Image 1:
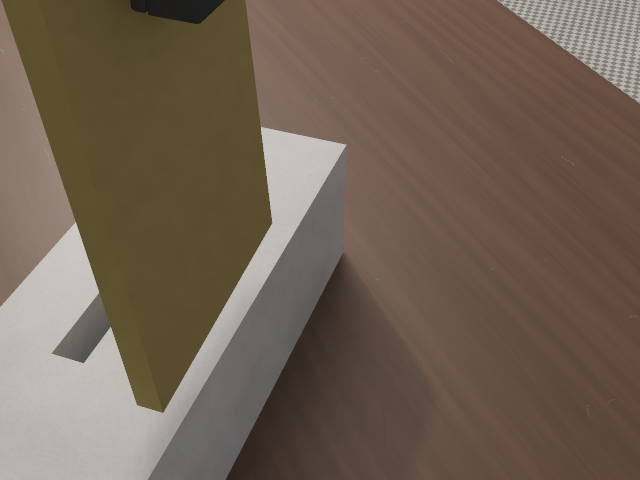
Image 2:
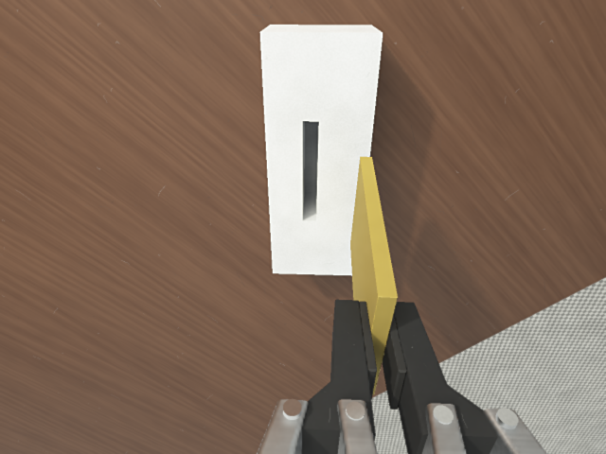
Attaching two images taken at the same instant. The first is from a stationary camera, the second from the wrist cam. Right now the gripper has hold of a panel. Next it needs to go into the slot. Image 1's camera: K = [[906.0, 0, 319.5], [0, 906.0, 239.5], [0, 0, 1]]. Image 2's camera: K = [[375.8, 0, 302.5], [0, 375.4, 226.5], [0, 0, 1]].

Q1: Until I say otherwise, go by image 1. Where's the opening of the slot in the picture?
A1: [132, 272]
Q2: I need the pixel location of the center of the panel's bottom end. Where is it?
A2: [210, 306]
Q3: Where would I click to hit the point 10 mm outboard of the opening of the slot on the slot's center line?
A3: [126, 239]
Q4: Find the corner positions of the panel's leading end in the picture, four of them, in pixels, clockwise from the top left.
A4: [249, 218], [272, 223], [163, 413], [137, 405]
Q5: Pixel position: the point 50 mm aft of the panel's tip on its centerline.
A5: [169, 108]
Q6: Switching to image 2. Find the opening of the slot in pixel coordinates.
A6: [310, 174]
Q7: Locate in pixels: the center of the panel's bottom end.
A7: [360, 203]
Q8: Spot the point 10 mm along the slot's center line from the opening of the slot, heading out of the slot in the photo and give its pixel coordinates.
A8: [309, 183]
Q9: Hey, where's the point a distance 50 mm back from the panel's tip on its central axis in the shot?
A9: [367, 274]
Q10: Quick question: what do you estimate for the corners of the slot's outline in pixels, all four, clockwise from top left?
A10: [302, 121], [318, 121], [316, 220], [302, 220]
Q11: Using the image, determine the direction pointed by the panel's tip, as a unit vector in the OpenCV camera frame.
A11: [0.06, -0.61, 0.79]
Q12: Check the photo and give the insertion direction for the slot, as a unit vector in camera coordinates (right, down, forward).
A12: [0.04, -0.54, 0.84]
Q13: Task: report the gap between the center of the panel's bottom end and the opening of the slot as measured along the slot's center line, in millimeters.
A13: 8.7 mm
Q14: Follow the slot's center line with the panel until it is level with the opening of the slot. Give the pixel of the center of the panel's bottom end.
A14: [358, 195]
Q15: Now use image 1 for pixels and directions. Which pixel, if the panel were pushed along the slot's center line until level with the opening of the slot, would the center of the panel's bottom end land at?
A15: [213, 336]
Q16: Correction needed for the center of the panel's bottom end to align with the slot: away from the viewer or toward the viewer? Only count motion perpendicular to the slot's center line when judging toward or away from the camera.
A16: away
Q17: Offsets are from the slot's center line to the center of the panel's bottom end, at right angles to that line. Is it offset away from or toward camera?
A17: Toward
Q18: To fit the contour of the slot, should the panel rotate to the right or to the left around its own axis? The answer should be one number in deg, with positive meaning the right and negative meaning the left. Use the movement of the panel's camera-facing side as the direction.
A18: 1
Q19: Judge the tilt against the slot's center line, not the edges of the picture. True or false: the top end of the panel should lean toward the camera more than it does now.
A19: False
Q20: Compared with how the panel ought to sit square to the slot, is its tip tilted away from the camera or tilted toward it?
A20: Away from the camera
